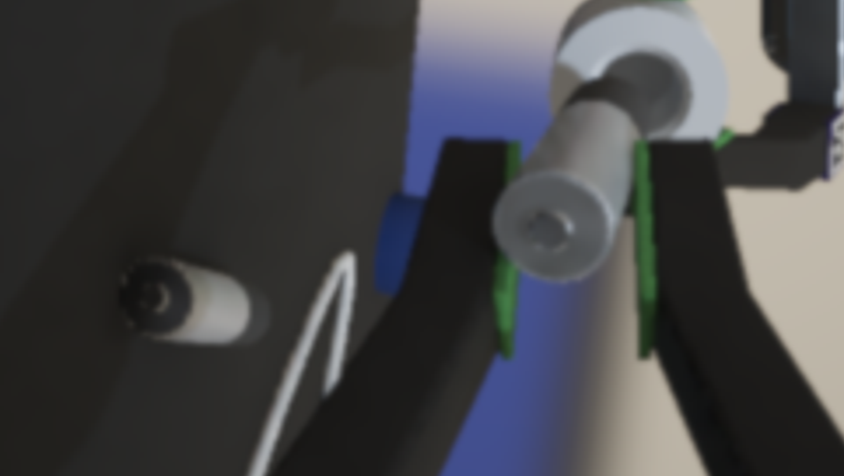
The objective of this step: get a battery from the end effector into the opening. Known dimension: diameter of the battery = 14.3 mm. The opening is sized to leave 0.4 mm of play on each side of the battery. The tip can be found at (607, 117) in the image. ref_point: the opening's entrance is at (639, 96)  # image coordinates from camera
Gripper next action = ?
Swing the battery's rear end 7.9 deg right, pivoting on its tip. Shift the battery 5.3 mm right and 1.6 mm up in the image. Then slide it straight in.
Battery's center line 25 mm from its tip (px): (584, 164)
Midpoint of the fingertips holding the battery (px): (578, 173)
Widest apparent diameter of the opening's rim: 89 px
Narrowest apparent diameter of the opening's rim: 85 px
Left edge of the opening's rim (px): (594, 96)
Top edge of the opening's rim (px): (639, 53)
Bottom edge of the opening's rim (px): (638, 138)
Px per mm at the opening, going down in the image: 5.7
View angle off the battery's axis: 16.9 deg
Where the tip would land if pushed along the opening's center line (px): (607, 105)
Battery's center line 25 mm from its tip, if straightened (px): (609, 166)
